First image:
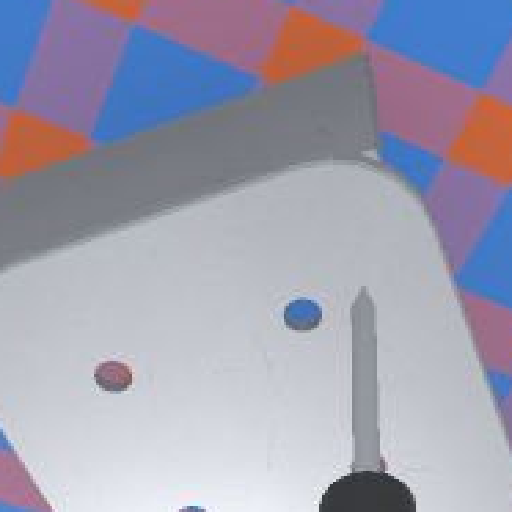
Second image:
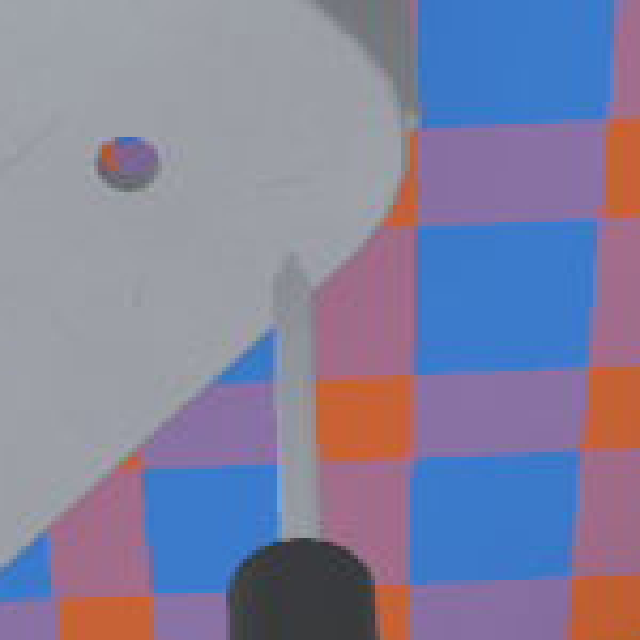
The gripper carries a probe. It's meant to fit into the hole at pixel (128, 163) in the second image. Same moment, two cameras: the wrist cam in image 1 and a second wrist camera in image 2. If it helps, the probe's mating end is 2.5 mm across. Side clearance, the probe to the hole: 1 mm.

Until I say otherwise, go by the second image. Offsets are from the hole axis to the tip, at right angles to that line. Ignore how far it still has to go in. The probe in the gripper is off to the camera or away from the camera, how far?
Away from the camera, 1.4 mm.
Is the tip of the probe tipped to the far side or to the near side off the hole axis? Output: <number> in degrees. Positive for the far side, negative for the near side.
2
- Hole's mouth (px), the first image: (302, 315)
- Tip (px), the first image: (363, 287)
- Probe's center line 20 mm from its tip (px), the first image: (365, 405)
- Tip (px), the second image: (290, 253)
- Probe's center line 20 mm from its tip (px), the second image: (296, 435)
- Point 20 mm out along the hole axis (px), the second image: (125, 341)
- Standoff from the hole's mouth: 8.8 mm
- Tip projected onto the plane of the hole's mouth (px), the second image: (287, 178)
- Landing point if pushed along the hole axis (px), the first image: (359, 241)
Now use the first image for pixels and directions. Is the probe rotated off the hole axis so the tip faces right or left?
Right
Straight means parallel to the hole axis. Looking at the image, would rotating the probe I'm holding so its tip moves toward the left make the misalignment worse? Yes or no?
No
